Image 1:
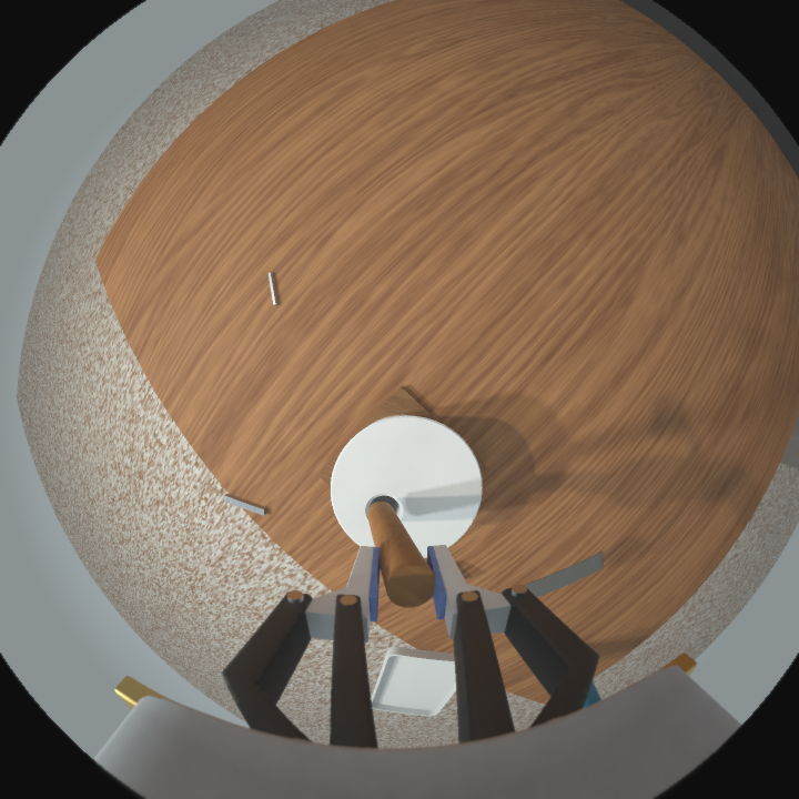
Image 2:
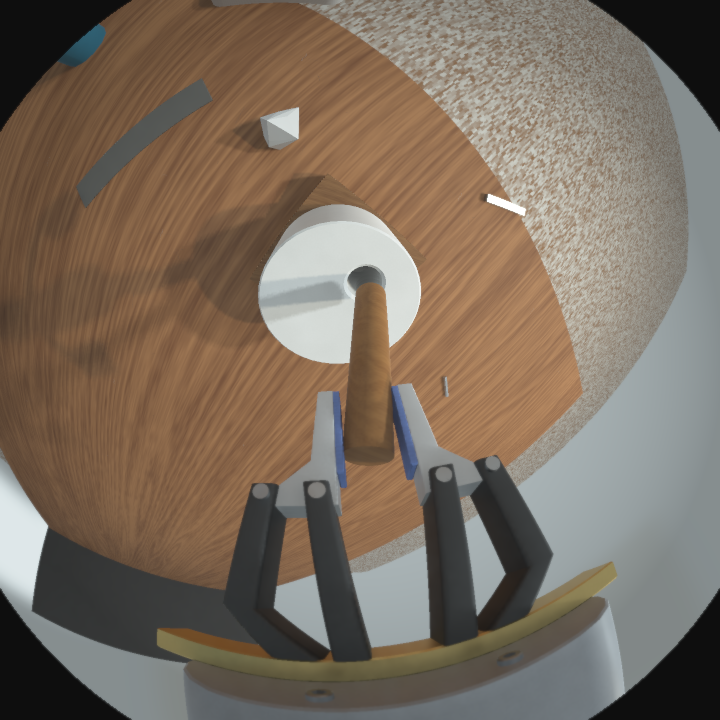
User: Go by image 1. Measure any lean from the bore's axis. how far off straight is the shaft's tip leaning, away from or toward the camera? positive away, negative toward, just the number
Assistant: +5°

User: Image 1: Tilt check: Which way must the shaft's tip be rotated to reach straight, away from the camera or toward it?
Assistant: The tip must be rotated 5° toward the camera.

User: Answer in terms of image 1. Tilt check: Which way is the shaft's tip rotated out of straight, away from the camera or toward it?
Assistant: The tip is rotated 5° away from the camera.

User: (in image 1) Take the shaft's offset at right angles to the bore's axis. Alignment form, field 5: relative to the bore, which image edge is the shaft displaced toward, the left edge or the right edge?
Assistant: Left edge

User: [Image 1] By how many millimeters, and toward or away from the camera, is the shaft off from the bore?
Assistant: 2 mm toward the camera.

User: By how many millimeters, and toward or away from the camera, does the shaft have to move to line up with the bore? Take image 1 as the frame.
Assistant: 2 mm away from the camera.

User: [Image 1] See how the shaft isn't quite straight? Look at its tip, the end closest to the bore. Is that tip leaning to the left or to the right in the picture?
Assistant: Left
